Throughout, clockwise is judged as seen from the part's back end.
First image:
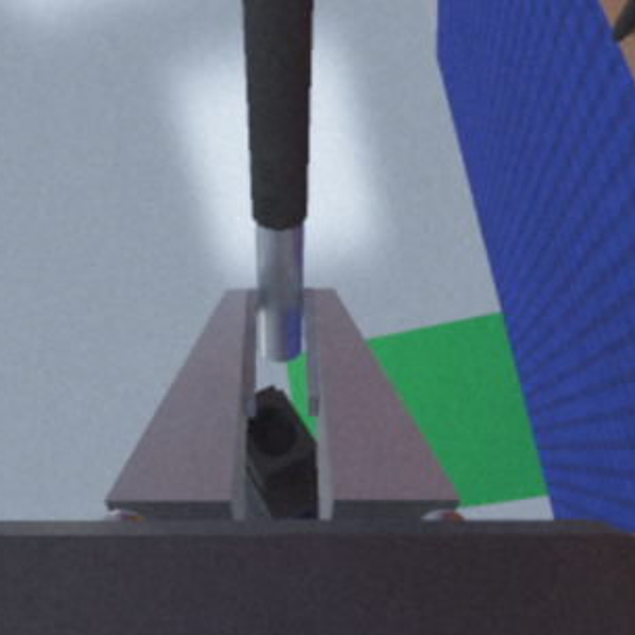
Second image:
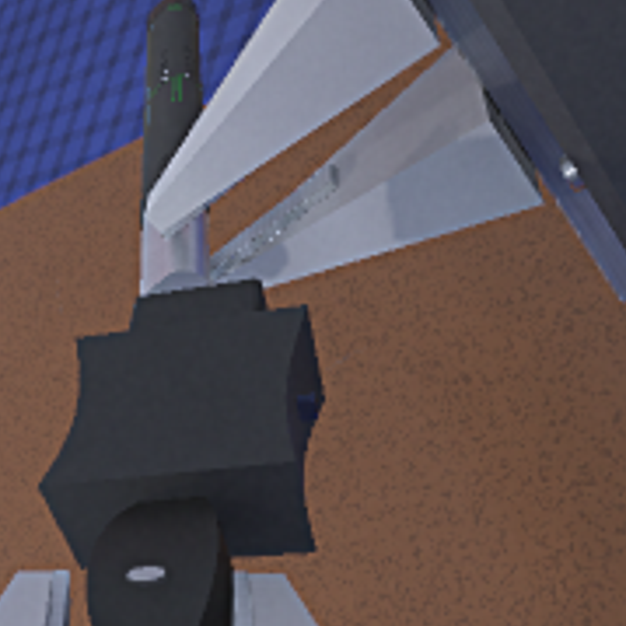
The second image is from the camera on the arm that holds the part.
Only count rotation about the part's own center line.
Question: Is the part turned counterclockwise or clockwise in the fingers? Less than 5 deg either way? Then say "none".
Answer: counterclockwise
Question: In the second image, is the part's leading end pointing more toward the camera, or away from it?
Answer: away
